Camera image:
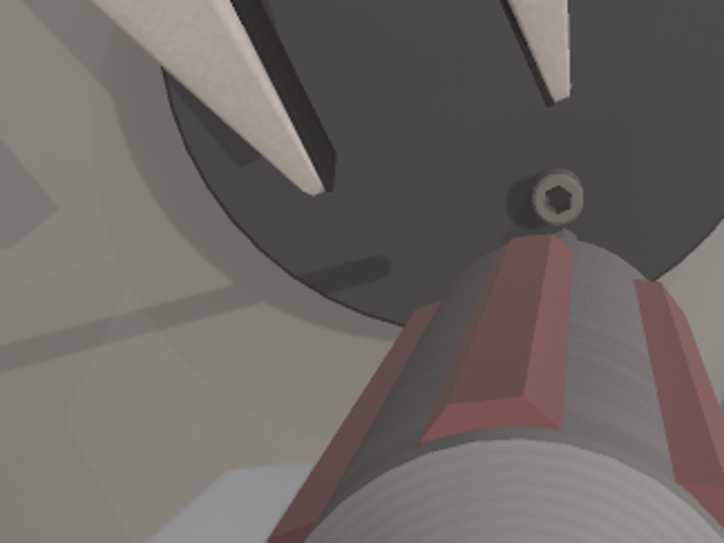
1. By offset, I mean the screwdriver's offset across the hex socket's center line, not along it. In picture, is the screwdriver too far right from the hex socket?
Yes
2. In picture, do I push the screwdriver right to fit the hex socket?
No
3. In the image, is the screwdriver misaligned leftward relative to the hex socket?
No
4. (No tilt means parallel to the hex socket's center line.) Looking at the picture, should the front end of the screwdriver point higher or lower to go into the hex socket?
higher
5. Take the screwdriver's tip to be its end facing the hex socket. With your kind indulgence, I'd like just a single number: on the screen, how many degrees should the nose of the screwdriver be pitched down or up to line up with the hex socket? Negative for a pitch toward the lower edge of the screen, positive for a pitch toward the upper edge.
+6°
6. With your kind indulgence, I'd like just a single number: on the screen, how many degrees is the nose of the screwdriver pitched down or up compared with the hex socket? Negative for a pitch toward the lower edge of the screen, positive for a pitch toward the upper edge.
-6°
